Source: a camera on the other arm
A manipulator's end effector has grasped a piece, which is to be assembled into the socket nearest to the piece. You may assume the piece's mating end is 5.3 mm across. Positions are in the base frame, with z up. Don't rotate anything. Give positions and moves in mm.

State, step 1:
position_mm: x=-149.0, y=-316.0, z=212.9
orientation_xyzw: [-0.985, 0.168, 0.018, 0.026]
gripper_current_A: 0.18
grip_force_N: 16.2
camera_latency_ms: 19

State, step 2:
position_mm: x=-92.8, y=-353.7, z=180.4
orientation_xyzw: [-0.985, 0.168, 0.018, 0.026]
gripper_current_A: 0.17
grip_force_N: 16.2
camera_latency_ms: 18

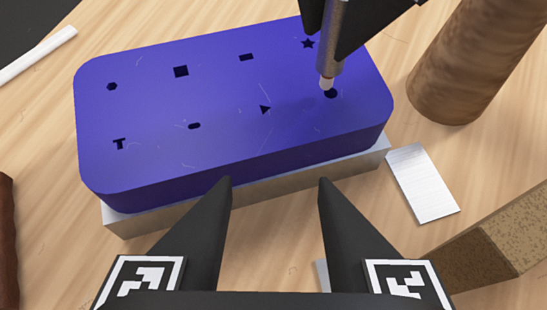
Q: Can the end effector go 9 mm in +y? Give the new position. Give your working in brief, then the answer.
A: Now at x=-92.8, y=-353.7, z=180.4
Move by x=0.0, y=9.0, z=0.0
x: -92.8 + 0.0 = -92.8
y: -353.7 + 9.0 = -344.7
z: 180.4 + 0.0 = 180.4
Answer: x=-92.8, y=-344.7, z=180.4
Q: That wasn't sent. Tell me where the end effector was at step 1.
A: x=-149.0, y=-316.0, z=212.9
